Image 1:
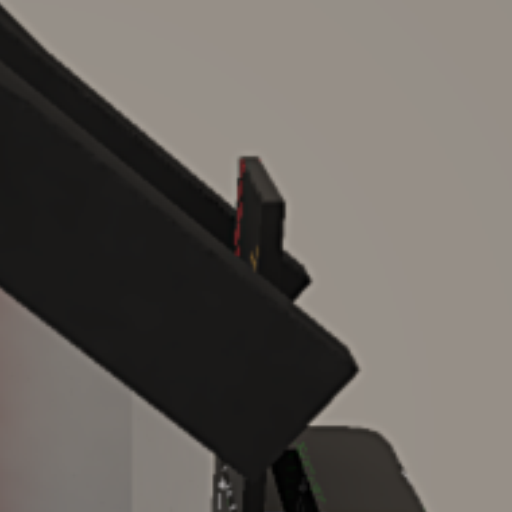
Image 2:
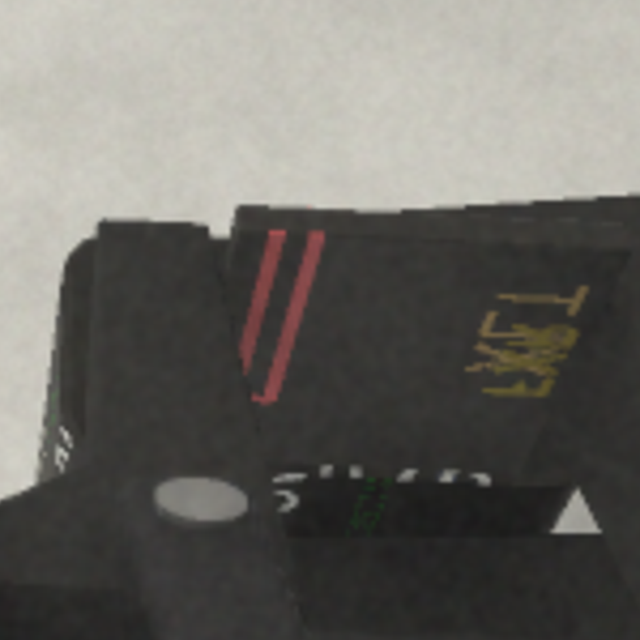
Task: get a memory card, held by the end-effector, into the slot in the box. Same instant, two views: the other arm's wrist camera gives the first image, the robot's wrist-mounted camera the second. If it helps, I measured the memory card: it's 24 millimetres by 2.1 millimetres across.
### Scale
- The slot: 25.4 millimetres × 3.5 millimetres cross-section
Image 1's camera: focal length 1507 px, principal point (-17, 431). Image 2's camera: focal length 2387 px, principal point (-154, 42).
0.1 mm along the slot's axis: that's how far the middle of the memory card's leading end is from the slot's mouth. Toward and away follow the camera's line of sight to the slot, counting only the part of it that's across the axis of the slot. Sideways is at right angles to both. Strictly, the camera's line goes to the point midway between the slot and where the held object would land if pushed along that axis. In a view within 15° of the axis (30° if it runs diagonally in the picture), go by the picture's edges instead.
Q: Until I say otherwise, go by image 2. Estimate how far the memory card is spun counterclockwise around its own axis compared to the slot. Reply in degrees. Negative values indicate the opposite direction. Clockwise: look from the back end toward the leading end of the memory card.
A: 0
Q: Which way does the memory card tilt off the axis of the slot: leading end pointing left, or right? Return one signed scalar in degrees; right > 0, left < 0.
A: 0
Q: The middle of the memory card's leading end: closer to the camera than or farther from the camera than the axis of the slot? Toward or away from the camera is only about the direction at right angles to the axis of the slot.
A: Closer
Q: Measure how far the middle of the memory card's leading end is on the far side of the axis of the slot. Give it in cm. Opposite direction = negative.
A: -0.54
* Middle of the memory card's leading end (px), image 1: (240, 486)
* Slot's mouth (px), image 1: (295, 491)
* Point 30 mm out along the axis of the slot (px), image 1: (317, 201)
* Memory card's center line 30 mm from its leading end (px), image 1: (259, 197)
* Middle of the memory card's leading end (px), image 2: (349, 454)
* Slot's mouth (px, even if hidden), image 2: (352, 387)
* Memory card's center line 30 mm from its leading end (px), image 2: (427, 243)
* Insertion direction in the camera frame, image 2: [0.01, 0.58, 0.82]
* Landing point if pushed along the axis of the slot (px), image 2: (348, 455)
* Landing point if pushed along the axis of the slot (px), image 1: (240, 487)
